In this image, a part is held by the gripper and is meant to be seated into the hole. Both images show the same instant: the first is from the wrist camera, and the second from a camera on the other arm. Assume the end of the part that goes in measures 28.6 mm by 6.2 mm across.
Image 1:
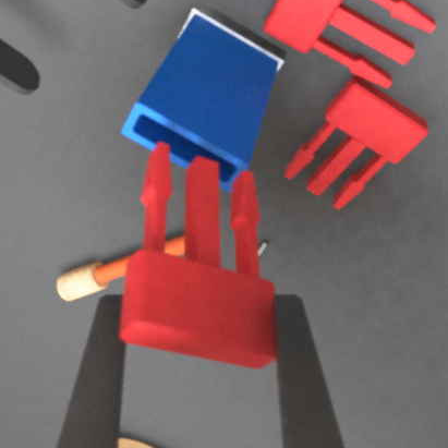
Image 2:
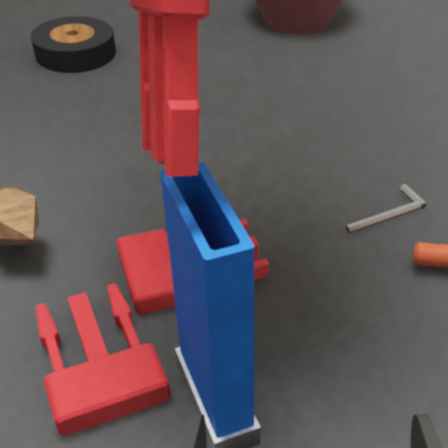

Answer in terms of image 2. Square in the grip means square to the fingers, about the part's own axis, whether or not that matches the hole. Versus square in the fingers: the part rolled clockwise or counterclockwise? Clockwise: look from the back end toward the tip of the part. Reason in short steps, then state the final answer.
Across its tip, its midline runs from [154, 161] to [182, 159]
Square in the fingers, that would run from [157, 162] to [179, 158]
So it's rolled about 27° clockwise
Answer: Clockwise

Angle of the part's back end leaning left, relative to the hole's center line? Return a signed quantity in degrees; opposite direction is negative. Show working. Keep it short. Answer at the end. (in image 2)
Tip at [168, 160]
30 mm back along its center line: [166, 11]
If it were straight, that would be at [154, 24]
The difference has a component of 12.0 px right
At about 5.31 px/mm, that's 12.0 / 5.31 = 2.3 mm
Its back end leans asin(2.3 / 30) = 4° that way, so its tip points left
Answer: -4

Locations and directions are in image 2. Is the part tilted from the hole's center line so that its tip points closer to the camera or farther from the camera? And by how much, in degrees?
Closer, 20°

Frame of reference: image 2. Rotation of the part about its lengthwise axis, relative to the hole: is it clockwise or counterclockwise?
Clockwise

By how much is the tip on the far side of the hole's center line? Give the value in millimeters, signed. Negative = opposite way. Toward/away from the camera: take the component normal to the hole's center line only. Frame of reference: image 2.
3.3

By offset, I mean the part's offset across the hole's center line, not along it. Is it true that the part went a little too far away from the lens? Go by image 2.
Yes

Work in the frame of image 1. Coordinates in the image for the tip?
[201, 165]

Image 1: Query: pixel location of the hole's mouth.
[184, 149]

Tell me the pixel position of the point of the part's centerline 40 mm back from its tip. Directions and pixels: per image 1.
[202, 317]

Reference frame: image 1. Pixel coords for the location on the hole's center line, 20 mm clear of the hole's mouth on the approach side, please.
[164, 193]

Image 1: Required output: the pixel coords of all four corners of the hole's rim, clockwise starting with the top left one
[140, 112], [238, 167], [226, 184], [130, 131]

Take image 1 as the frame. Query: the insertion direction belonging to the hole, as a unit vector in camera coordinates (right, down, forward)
[0.22, -0.56, 0.80]

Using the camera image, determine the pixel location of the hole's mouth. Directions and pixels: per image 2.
[204, 207]

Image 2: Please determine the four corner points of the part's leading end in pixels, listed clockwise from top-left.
[141, 147], [168, 146], [198, 175], [168, 176]

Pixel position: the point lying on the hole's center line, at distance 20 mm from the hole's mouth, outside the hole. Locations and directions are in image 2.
[199, 129]

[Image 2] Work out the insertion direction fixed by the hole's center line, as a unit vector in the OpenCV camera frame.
[-0.04, 0.73, 0.68]

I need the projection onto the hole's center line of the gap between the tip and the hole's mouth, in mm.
10.7 mm

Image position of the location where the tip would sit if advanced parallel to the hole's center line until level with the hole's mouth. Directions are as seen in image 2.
[172, 200]

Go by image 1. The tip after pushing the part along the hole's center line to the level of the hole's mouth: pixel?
[211, 142]

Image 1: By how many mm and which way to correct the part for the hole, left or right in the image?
5.6 mm left

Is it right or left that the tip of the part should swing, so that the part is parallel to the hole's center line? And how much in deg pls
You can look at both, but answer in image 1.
Right, 17°

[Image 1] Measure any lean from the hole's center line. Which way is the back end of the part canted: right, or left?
It's canted right.

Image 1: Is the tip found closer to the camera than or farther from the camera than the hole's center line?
Closer

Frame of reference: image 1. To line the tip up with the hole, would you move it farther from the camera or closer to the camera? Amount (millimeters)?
Farther, 5.2 mm
